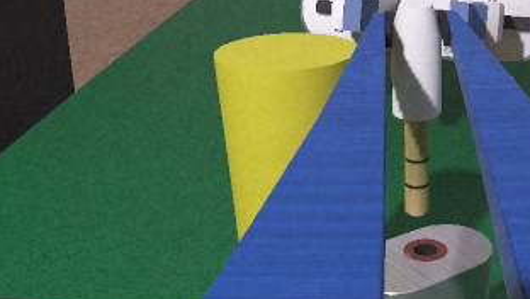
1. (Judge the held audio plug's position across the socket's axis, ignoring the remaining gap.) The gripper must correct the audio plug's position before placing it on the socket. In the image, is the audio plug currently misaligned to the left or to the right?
To the left
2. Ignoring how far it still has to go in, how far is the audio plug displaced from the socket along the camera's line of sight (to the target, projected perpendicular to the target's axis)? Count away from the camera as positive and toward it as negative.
+3.7 mm
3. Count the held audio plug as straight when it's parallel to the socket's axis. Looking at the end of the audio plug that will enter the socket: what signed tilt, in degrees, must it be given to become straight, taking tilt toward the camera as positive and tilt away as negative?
4°
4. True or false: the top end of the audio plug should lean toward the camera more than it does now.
False
